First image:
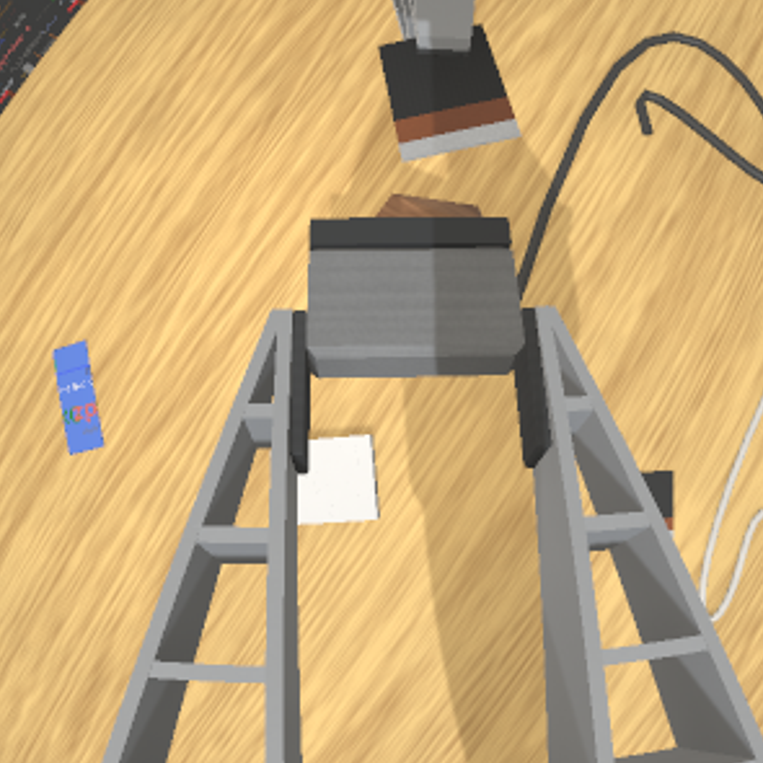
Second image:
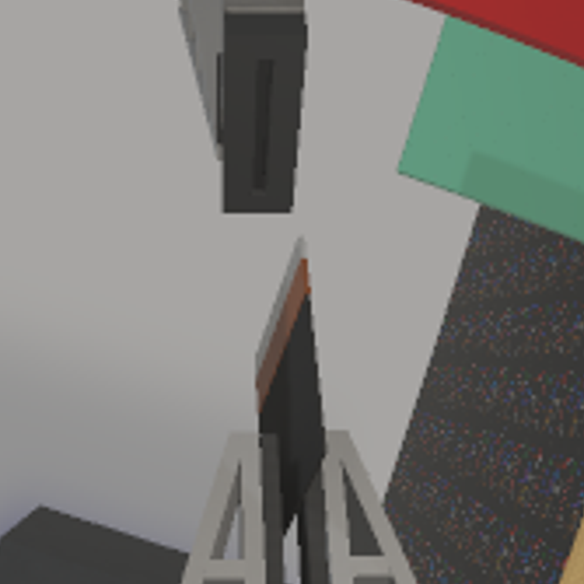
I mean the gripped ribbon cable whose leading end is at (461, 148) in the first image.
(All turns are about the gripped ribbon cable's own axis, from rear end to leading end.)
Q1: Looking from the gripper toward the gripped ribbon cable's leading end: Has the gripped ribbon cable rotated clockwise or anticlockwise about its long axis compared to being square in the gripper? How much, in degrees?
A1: 12° clockwise
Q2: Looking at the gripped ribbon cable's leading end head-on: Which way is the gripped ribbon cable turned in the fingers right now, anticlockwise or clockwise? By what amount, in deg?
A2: 12° anticlockwise
